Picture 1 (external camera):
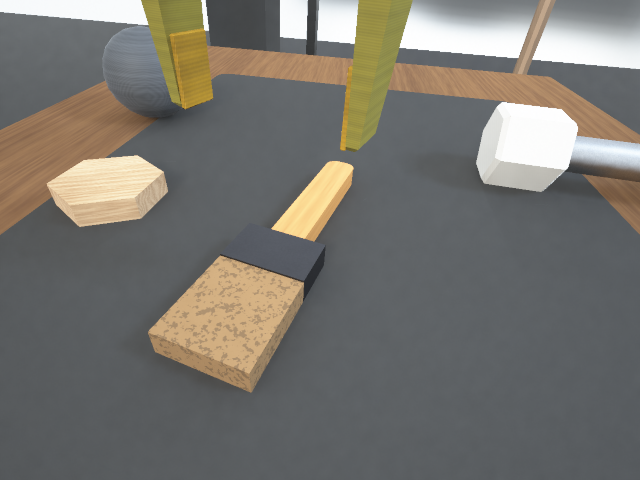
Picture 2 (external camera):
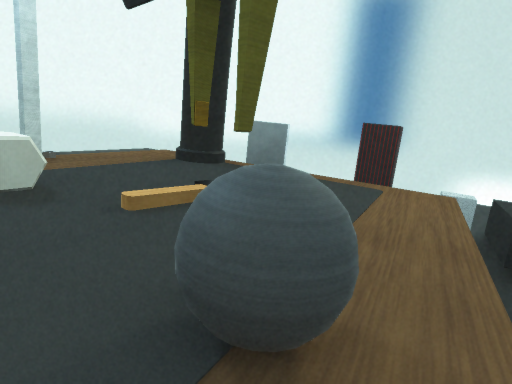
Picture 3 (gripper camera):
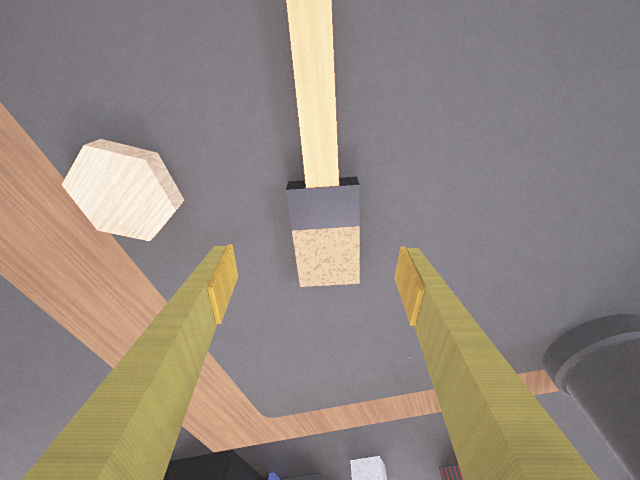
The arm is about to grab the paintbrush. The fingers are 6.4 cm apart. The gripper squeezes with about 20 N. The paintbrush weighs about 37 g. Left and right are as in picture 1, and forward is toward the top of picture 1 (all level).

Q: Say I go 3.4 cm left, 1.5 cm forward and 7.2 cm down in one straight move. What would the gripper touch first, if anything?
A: The paintbrush
